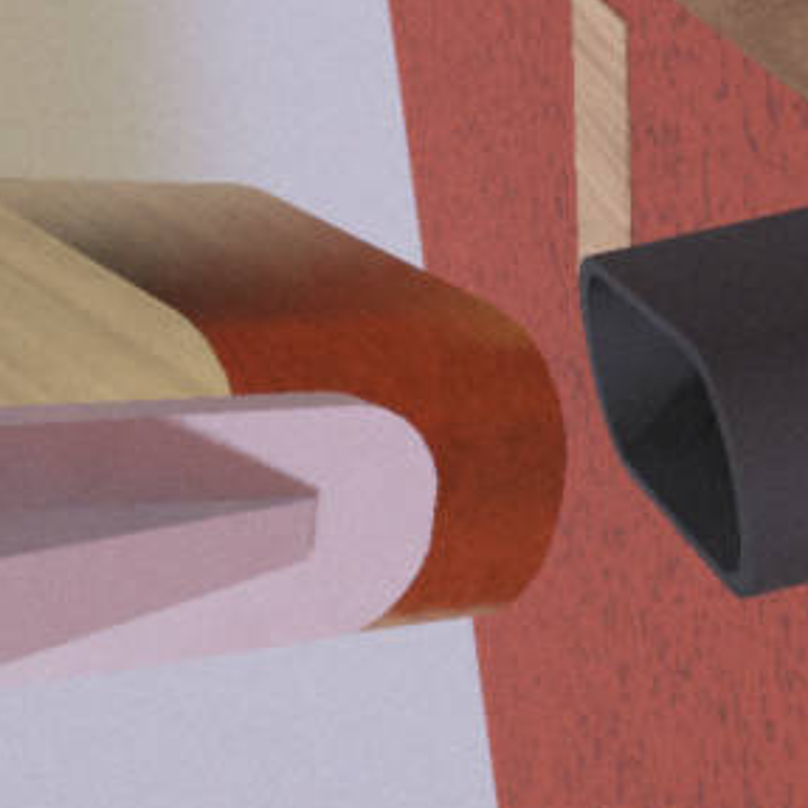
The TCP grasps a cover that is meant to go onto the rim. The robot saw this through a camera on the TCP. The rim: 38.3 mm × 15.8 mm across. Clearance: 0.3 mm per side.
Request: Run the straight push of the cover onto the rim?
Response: Not yet. Tilt the cover's tail end 7.5° down in the image and 33.7° farther from the camera, pivoting on its leading end. Twist it 9.4° counterclockwise, as seen from its tail end. Move the cover 6.1 mm down in the image and 1.6 mm farther from the camera. Then push it straight on.
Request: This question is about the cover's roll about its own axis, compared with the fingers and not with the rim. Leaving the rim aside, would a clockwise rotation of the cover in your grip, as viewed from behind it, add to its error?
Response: Yes
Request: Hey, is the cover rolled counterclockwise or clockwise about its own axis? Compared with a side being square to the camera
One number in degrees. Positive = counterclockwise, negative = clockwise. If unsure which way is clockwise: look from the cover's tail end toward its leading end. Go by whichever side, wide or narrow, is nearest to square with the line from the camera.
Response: -21.5
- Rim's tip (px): [656, 414]
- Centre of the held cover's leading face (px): [347, 386]
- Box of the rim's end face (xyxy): [578, 258, 753, 599]
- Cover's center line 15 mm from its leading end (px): [139, 396]
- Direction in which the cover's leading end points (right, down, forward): [0.75, 0.00, 0.66]
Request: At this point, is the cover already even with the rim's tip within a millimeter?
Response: No
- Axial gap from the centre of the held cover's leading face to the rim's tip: 18.8 mm
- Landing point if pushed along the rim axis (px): [638, 319]
